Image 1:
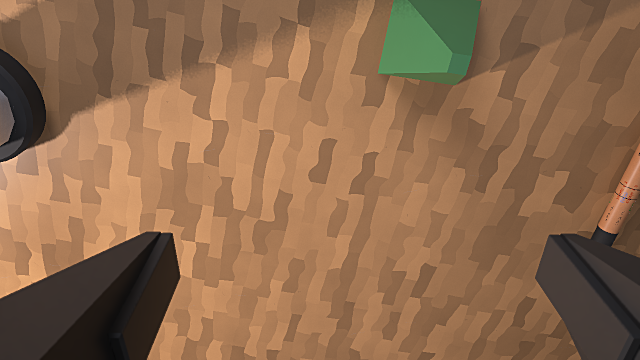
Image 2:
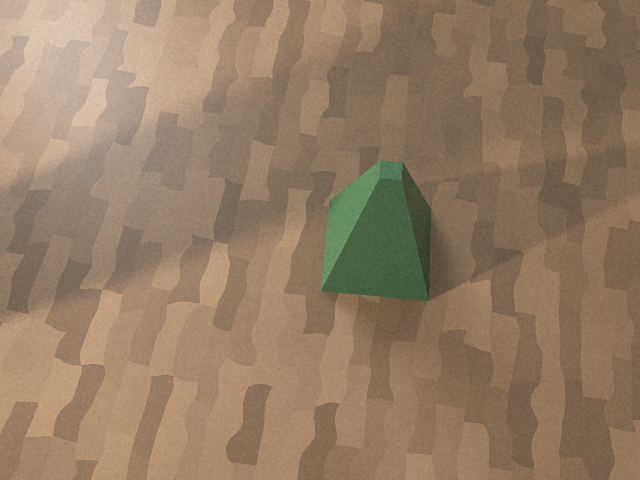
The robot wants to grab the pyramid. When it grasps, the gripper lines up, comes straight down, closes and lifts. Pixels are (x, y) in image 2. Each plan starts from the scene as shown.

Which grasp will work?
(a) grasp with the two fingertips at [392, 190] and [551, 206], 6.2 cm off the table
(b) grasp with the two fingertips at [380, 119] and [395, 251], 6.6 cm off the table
(b)
